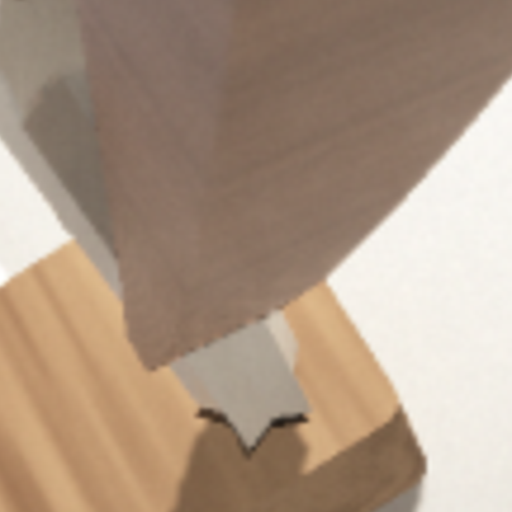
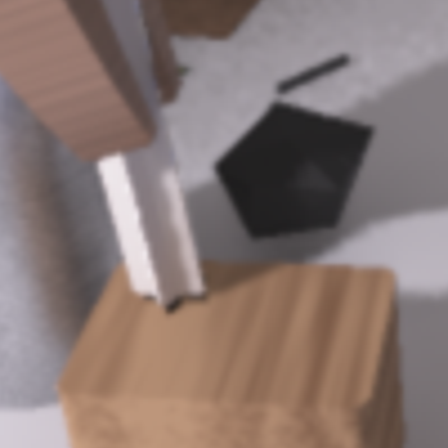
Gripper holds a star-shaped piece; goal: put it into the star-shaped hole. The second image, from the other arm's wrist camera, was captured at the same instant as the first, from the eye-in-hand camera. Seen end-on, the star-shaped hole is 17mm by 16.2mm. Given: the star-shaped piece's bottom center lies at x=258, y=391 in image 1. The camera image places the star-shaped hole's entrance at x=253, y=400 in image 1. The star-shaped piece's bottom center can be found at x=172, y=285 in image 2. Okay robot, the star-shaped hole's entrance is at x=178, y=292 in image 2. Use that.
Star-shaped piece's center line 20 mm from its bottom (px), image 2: x=154, y=217
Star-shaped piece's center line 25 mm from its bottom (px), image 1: x=218, y=327
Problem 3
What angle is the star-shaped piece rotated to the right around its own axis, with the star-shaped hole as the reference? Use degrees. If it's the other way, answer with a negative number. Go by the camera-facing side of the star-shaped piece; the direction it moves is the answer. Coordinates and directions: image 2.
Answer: 0
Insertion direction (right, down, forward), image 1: [0.29, 0.30, 0.91]
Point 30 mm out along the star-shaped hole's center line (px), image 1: x=206, y=345
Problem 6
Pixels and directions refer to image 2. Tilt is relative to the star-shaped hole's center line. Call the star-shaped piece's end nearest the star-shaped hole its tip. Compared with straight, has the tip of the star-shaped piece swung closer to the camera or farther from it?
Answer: farther
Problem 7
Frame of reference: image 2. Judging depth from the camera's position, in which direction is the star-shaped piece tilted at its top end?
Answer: Toward the camera's position
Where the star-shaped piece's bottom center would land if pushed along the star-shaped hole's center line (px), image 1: x=261, y=395
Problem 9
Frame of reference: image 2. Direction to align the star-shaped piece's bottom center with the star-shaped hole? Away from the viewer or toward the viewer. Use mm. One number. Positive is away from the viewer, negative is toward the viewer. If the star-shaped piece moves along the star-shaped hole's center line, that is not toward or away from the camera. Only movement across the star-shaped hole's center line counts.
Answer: -0.4
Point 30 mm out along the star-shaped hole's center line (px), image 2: x=161, y=182
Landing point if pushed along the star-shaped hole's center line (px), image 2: x=173, y=292
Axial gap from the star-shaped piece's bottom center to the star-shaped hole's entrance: 2.0 mm
